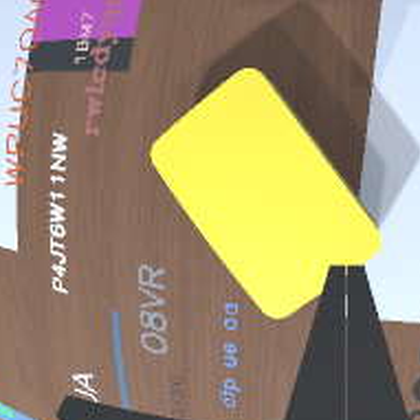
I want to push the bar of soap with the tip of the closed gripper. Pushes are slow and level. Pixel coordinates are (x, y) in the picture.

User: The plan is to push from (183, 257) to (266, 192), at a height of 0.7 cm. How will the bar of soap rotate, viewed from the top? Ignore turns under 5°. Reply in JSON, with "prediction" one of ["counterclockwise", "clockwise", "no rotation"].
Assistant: {"prediction": "no rotation"}
